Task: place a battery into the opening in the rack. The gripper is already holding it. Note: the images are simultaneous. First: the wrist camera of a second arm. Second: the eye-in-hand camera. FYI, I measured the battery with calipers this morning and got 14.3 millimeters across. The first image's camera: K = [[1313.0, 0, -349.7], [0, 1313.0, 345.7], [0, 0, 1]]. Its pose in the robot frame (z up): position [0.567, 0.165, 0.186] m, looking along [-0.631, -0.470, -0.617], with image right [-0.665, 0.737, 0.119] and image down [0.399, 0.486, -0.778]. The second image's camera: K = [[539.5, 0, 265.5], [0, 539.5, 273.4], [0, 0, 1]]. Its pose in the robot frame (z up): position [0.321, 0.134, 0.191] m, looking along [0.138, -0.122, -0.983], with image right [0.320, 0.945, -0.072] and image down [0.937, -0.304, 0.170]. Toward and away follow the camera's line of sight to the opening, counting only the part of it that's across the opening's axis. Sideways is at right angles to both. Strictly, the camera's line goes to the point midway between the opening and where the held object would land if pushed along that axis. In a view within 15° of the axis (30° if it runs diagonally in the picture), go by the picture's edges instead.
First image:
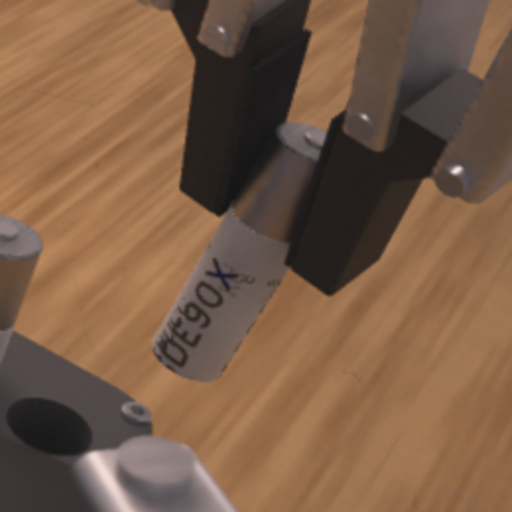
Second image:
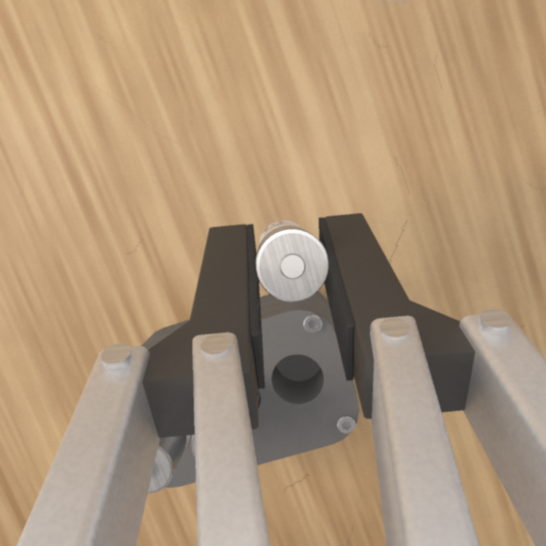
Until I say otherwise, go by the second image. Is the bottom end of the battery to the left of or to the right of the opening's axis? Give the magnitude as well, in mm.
left, 4 mm
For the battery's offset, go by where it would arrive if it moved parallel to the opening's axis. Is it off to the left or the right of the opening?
left
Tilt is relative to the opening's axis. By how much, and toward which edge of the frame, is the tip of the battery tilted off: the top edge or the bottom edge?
2° toward the bottom edge
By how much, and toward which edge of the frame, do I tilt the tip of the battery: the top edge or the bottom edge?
2° toward the top edge
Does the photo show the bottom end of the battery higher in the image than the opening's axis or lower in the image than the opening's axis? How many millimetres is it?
higher, 40 mm
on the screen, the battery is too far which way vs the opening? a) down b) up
b
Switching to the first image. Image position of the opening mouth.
(49, 426)
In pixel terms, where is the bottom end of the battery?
(186, 358)
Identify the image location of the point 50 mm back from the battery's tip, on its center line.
(317, 143)
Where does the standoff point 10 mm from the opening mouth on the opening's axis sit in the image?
(66, 384)
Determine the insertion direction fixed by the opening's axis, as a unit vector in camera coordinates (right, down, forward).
[-0.12, 0.78, 0.62]
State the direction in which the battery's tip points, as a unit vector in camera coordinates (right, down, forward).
[-0.19, 0.74, 0.64]
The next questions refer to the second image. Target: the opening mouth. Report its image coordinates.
(297, 379)
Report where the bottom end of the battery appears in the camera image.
(283, 245)
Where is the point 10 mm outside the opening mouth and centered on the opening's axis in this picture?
(297, 392)
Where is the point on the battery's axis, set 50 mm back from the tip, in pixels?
(292, 265)
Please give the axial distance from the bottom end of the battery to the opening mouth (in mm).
1 mm
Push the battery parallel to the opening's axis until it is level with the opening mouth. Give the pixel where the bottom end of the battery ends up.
(283, 244)
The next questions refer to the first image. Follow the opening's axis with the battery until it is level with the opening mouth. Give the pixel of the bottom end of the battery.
(184, 360)
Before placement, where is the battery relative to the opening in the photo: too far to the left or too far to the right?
It's too far to the right.
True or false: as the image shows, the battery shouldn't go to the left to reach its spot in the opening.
False
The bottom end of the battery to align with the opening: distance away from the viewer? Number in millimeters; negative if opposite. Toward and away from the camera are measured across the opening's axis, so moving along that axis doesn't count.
-37
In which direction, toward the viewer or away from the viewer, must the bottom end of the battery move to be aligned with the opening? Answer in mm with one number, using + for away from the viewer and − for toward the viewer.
-37
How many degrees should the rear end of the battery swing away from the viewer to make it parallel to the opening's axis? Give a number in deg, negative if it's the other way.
0
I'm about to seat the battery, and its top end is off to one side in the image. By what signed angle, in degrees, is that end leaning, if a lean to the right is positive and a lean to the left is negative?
5°
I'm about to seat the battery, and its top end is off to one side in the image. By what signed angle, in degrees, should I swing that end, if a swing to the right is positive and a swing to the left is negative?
-5°
